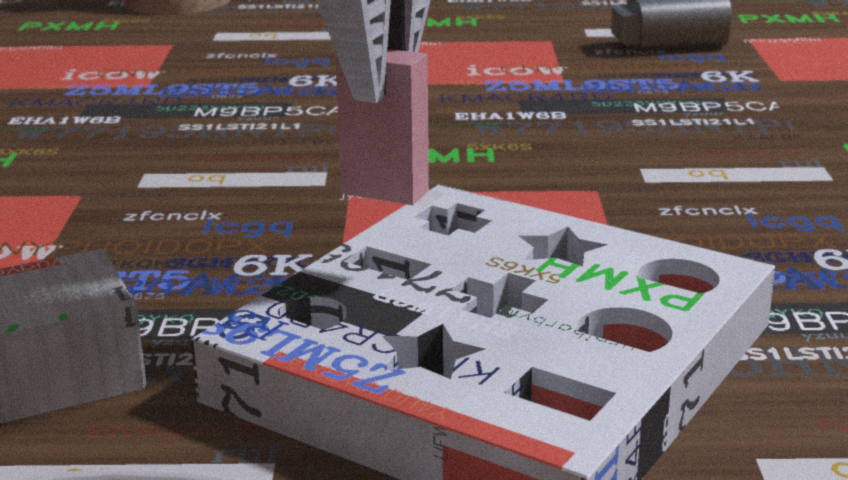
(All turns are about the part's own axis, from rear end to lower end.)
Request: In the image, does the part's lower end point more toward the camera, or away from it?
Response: away
